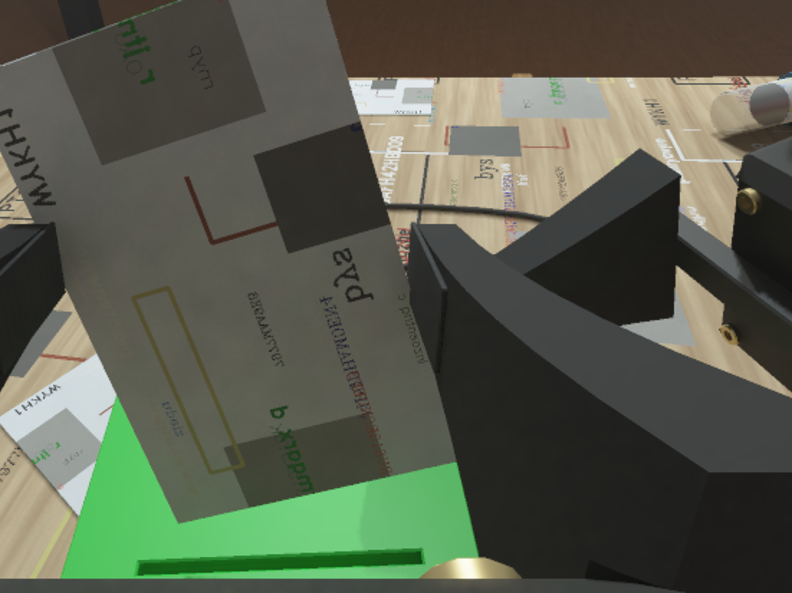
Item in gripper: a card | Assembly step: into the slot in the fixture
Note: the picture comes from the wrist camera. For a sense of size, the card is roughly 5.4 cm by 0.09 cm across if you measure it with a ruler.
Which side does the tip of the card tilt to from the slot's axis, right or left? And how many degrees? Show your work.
Tip at (314, 492)
50 mm back along its center line: (218, 245)
If it were straight, that would be at (287, 279)
The difference has a component of 62.3 px left
At about 6.77 px/mm, that's 62.3 / 6.77 = 9.2 mm
Its back end leans asin(9.2 / 50) = 11° that way, so its tip points right
Answer: Right, 11°

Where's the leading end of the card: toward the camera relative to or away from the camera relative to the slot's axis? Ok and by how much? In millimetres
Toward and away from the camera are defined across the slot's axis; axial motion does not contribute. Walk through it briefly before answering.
Tip at (314, 492), slot at (277, 562)
Gap along the axis ≈ 17.0 mm
Pushed straight in, it lands at (320, 542)
Its miss has a component of 10.9 px away from the camera
Scale that way ≈ 4.92 px/mm
Offset = 10.9 / 4.92 = 2.2 mm
Answer: Away, 2.2 mm

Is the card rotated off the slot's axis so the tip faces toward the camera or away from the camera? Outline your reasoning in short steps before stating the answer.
If it were straight, the card would be seen about 33° from end-on
It's seen about 52° from end-on
Its back end leans 52 - 33 = 19° away from the camera, so its tip points toward the camera
Answer: Toward

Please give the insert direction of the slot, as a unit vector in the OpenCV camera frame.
[0.09, 0.81, 0.58]

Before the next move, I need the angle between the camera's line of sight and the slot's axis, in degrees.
29°

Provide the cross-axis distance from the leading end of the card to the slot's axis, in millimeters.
9.2 mm
